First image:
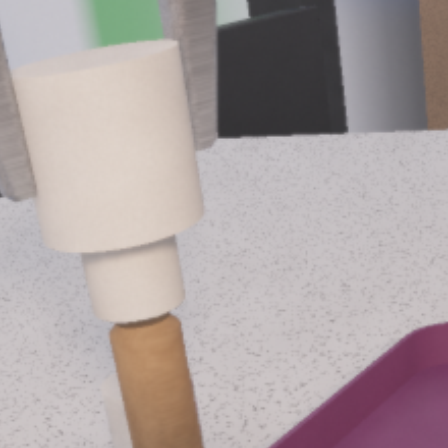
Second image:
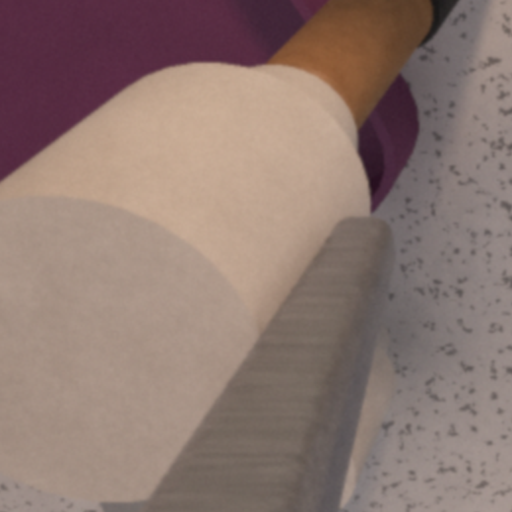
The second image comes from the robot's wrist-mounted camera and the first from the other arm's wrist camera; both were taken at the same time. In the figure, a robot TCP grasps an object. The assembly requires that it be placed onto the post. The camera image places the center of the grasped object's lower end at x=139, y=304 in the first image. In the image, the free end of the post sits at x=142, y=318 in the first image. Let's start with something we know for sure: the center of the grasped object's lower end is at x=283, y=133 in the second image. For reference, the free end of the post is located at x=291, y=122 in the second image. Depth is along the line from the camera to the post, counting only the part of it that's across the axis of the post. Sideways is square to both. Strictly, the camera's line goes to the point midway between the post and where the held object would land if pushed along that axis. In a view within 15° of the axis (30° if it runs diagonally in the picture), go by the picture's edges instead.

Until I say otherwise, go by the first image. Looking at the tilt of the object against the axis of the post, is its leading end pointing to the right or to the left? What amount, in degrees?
0 degrees
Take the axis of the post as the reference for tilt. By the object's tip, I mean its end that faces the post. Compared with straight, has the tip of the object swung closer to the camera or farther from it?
farther
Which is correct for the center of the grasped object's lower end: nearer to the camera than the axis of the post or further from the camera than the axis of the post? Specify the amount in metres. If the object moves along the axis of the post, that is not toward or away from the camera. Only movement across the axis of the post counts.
0.000 m
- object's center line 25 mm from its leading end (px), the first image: x=116, y=188
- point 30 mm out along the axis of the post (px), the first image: x=115, y=179
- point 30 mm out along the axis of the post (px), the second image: x=192, y=240
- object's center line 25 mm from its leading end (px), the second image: x=202, y=223
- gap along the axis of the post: 0.003 m
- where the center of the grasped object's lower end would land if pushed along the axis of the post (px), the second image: x=292, y=122
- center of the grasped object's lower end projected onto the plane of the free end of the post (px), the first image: x=142, y=318
